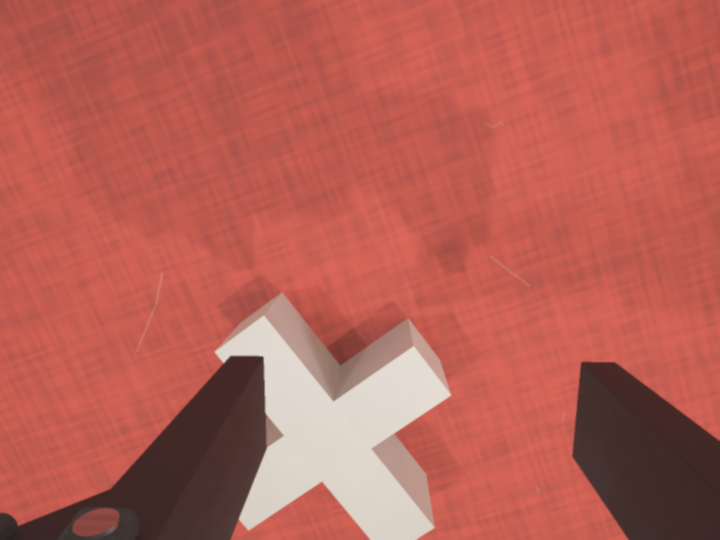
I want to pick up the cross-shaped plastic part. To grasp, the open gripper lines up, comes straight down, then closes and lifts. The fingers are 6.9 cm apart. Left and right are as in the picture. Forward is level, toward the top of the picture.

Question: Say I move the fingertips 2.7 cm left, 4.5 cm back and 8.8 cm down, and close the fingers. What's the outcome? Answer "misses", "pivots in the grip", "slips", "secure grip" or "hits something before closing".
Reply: secure grip
